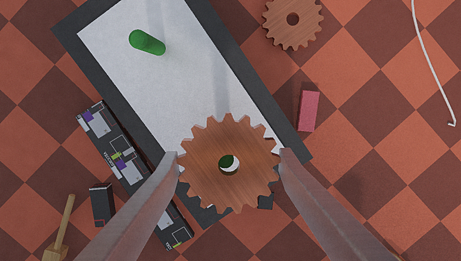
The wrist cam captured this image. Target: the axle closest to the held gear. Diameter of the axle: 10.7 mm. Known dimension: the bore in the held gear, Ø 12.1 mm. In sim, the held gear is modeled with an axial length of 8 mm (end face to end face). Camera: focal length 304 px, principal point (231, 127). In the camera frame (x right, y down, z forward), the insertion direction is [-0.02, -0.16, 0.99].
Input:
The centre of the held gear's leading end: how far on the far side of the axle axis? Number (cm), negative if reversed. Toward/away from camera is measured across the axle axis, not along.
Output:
-0.07
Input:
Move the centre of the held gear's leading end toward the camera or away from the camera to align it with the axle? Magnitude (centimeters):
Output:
Away, 0.07 cm
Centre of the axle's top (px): (224, 160)
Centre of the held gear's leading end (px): (228, 161)
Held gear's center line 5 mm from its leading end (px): (228, 164)
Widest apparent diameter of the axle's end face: 12 px
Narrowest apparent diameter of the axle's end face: 12 px
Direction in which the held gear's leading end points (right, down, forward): [-0.02, -0.16, 0.99]
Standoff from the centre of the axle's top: 0.48 cm
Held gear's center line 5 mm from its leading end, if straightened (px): (228, 164)
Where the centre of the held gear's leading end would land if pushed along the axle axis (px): (228, 159)
